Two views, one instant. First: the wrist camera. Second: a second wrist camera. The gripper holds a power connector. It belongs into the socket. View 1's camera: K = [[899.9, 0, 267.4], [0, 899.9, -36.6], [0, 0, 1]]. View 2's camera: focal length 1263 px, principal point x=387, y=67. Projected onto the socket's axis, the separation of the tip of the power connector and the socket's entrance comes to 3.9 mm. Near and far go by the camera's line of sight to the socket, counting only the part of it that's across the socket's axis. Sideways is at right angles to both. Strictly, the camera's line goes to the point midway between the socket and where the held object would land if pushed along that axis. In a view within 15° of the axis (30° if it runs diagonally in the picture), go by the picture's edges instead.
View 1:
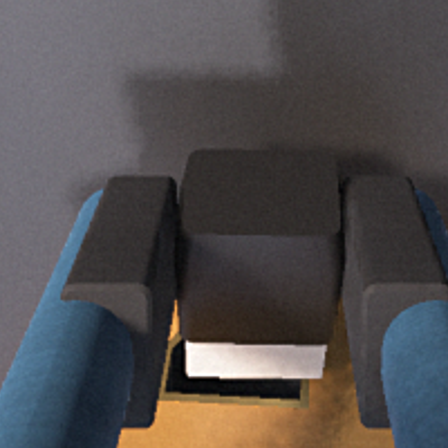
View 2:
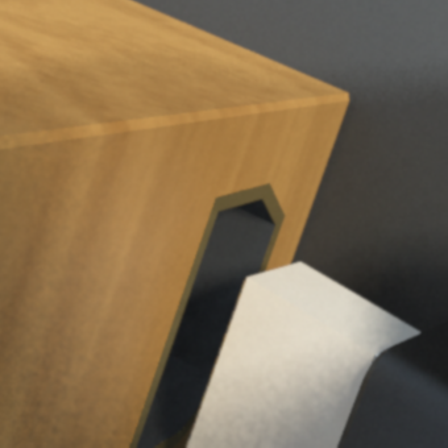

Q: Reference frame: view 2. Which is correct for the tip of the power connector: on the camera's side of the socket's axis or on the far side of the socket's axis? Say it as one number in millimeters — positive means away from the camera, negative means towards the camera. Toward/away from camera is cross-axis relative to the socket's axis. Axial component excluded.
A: 1.6
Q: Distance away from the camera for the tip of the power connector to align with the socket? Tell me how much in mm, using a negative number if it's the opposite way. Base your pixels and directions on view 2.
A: -1.6
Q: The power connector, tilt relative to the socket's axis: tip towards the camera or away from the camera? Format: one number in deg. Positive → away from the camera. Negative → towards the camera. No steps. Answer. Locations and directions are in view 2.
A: 7
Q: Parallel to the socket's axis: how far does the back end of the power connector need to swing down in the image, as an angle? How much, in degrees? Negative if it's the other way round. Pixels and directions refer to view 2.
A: -5
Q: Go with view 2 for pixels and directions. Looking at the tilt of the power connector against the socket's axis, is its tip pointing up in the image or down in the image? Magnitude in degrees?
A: 5° up
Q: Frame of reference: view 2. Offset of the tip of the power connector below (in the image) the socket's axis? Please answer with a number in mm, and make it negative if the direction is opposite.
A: 2.4
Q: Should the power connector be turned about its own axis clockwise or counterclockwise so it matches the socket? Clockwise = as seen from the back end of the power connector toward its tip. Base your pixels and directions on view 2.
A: clockwise
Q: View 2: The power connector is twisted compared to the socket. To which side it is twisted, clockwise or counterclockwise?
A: Counterclockwise
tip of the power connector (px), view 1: x=255, y=340
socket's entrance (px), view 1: x=235, y=360
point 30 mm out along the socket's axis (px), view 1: x=234, y=211
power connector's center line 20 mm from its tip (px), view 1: x=258, y=261
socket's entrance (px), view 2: x=212, y=319
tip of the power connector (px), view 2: x=248, y=375
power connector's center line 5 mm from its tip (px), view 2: x=302, y=410
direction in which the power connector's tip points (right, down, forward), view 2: [-0.81, -0.39, 0.43]
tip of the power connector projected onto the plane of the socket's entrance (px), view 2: x=204, y=352
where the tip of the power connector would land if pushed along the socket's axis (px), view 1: x=255, y=357
